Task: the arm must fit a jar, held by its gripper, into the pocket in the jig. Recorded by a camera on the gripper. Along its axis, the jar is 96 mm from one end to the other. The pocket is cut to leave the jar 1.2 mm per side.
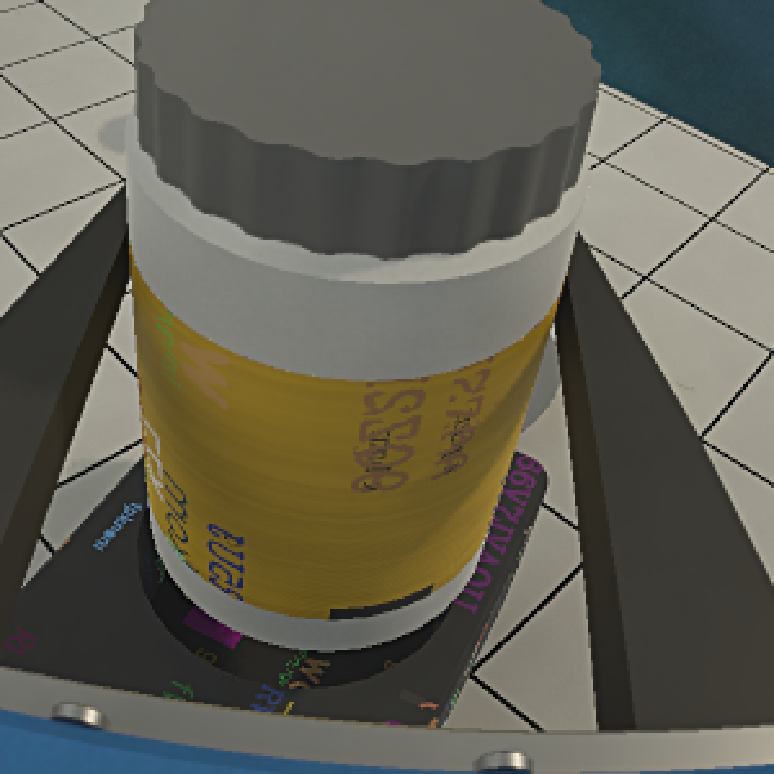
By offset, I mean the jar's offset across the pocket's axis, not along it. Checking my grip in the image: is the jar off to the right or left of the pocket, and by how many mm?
Right, 2.7 mm
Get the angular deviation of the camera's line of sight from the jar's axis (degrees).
36
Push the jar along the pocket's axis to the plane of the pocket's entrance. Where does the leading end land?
[313, 557]
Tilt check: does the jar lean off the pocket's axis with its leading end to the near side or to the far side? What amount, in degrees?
0°
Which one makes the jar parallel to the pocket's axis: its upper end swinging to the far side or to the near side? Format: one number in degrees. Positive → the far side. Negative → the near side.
0
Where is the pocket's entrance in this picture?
[300, 546]
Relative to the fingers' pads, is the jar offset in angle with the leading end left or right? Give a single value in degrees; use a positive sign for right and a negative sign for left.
0
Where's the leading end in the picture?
[318, 512]
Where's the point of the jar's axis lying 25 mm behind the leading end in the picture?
[328, 424]
